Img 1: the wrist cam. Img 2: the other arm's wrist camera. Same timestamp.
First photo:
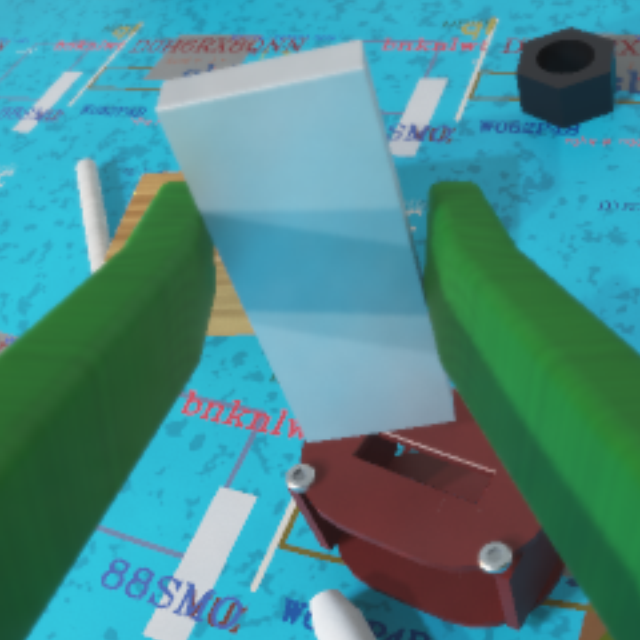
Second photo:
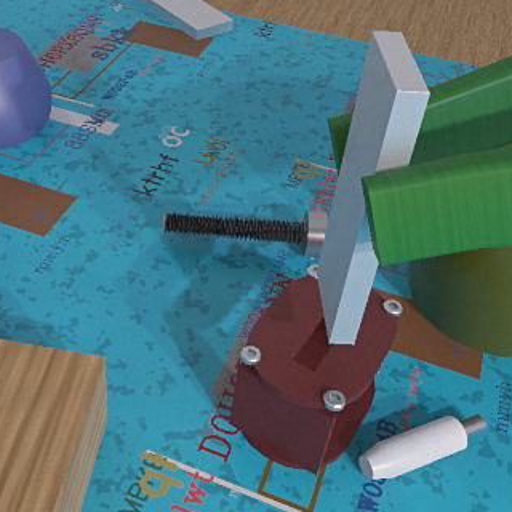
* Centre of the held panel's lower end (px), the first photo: x=380, y=418
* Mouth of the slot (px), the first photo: x=422, y=464
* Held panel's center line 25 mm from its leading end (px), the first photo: x=350, y=336
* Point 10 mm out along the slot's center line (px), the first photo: x=413, y=438
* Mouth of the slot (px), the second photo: x=323, y=335
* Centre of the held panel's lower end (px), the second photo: x=334, y=307
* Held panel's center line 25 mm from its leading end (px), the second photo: x=351, y=242
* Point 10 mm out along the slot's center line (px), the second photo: x=328, y=312
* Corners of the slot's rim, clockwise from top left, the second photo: x=331, y=302, x=353, y=313, x=313, y=370, x=291, y=358
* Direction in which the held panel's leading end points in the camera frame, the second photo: [-0.04, 0.76, 0.64]
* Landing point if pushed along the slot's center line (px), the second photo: x=323, y=347
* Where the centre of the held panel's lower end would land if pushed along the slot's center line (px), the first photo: x=397, y=465
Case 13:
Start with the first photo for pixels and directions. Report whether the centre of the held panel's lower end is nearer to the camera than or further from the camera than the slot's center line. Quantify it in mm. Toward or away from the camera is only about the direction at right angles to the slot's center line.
2 mm further
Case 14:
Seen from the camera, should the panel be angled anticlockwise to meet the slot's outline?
No
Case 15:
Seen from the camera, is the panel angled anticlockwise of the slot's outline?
Yes
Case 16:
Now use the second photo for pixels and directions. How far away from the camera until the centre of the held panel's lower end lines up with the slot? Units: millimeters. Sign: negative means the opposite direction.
5
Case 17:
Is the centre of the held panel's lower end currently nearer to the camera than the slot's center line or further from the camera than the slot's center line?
Nearer
